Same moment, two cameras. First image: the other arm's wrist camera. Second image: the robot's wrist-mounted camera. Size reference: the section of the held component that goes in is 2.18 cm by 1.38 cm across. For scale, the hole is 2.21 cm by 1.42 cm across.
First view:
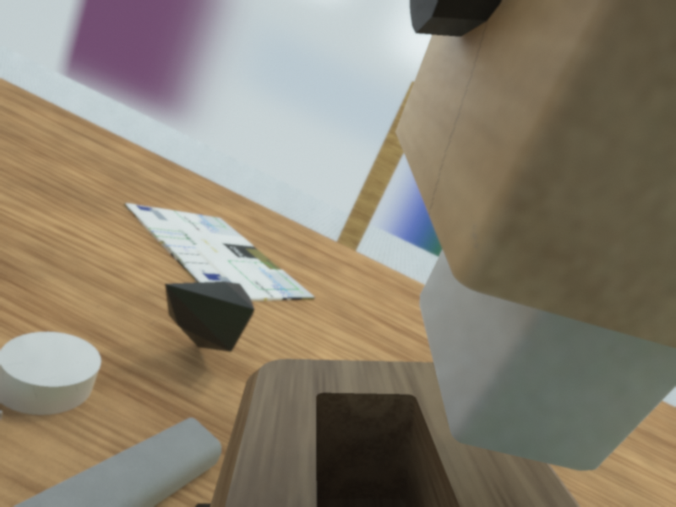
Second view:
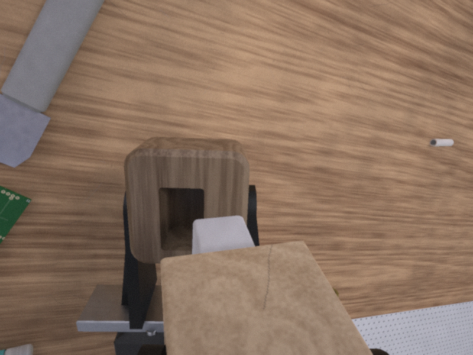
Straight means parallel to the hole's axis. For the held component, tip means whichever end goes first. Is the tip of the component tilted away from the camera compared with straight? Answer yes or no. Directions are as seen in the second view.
no

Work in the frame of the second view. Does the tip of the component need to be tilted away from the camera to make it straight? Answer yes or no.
yes

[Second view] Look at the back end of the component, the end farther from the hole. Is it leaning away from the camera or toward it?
Away

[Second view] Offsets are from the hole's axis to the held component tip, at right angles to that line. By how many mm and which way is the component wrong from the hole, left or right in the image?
11.4 mm right

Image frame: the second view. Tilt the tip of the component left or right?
Right

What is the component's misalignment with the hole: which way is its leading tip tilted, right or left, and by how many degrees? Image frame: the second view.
Left, 16 degrees

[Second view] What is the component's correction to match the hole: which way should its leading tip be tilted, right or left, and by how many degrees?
Right, 16 degrees
